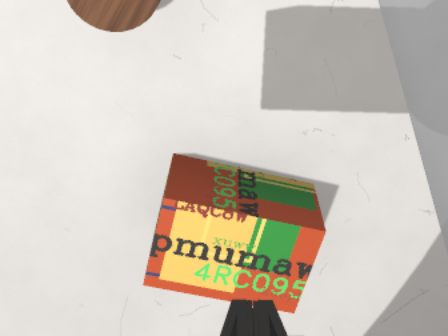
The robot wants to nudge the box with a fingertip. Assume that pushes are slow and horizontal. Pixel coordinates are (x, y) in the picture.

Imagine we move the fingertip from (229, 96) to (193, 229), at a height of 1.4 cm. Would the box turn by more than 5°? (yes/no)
yes
